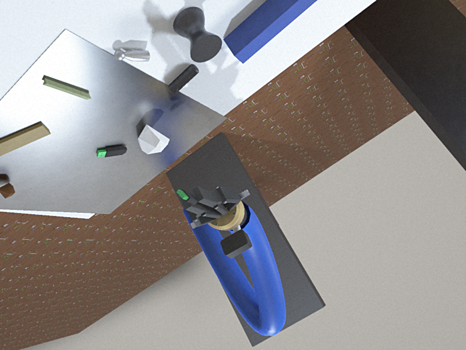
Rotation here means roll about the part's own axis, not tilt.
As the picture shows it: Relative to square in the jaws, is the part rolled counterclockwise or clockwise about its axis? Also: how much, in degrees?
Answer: counterclockwise, 16°
